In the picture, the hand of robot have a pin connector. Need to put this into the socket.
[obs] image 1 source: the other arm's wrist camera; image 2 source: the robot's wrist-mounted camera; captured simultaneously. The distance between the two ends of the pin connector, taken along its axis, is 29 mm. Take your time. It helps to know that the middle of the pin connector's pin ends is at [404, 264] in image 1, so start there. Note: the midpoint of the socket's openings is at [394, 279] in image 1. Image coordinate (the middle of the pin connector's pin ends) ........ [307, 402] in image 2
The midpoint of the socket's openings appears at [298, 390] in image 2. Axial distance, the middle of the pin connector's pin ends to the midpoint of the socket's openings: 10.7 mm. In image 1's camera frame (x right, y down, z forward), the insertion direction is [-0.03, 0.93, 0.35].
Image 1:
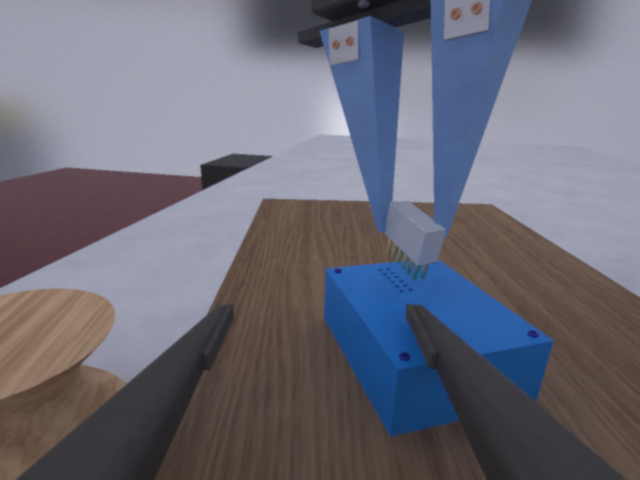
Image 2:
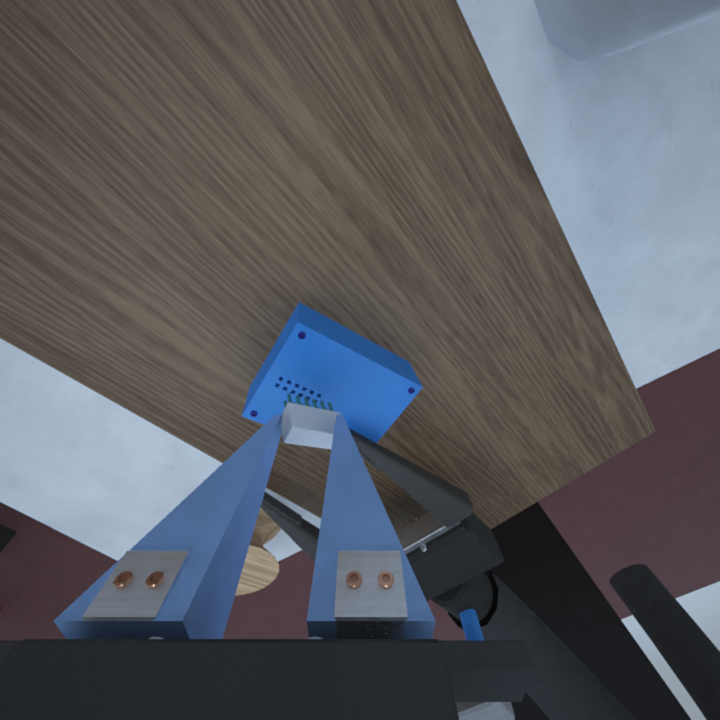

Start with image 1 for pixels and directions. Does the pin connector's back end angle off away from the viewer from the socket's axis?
no
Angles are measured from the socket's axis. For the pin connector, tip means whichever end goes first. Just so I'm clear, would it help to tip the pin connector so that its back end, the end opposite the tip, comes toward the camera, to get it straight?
No
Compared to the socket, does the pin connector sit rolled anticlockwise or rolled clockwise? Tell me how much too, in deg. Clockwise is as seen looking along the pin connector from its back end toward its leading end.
anticlockwise, 6 degrees
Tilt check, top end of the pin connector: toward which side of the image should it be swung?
Left
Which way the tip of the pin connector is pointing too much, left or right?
It points too much to the left.
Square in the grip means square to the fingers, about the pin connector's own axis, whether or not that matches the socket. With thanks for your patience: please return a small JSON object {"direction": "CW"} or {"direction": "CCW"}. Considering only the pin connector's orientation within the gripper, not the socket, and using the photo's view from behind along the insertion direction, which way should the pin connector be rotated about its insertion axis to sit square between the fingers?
{"direction": "CCW"}
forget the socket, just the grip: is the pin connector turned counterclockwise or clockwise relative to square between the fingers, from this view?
clockwise
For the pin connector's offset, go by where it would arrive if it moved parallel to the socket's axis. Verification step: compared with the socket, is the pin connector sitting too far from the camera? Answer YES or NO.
NO
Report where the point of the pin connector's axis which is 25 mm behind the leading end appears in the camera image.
[414, 222]
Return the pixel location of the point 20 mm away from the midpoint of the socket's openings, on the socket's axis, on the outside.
[398, 244]
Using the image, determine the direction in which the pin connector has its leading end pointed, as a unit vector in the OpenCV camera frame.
[-0.09, 0.86, 0.50]
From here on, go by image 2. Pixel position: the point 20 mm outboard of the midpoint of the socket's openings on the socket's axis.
[297, 411]
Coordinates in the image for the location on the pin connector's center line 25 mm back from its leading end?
[315, 433]
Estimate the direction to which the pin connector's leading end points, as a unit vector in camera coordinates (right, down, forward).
[-0.29, -0.54, 0.79]
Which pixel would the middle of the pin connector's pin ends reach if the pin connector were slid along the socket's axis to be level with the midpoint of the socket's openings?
[307, 391]
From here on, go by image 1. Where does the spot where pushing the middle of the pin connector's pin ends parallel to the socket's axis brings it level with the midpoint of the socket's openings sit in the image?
[402, 283]
